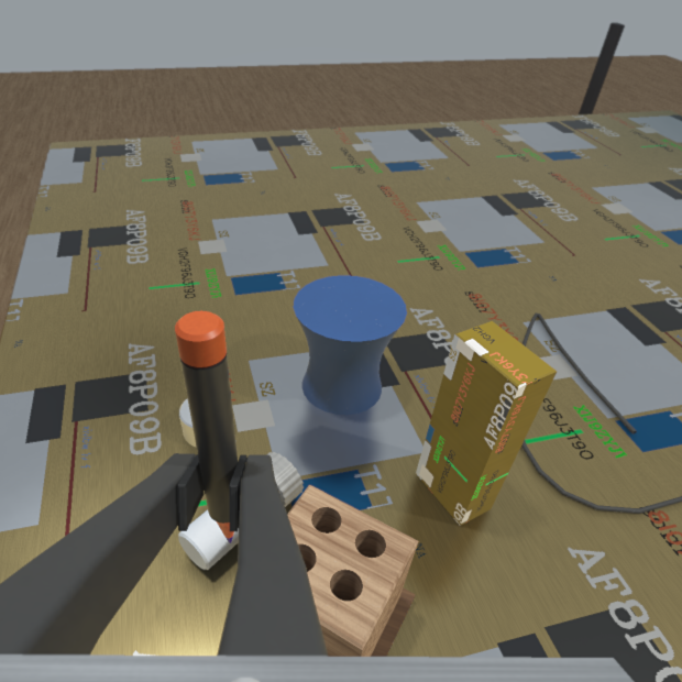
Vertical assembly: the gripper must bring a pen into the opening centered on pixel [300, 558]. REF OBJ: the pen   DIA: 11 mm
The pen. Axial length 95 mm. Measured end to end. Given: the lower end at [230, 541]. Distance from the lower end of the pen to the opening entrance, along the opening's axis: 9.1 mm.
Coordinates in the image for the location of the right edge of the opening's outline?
[316, 557]
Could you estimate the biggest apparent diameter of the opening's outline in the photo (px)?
32
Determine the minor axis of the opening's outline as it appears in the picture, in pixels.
29
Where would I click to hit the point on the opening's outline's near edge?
[302, 573]
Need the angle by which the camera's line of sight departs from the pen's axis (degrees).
31
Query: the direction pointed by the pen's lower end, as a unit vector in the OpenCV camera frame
[-0.03, 0.72, 0.70]
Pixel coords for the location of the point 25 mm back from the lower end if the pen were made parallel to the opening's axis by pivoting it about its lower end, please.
[224, 500]
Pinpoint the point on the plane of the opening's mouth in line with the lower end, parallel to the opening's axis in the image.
[231, 554]
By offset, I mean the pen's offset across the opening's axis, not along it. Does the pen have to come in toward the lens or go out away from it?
in
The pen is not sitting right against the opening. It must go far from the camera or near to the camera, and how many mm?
Near to the camera, by 4 mm.
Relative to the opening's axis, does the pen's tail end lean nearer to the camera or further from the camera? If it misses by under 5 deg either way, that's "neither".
neither
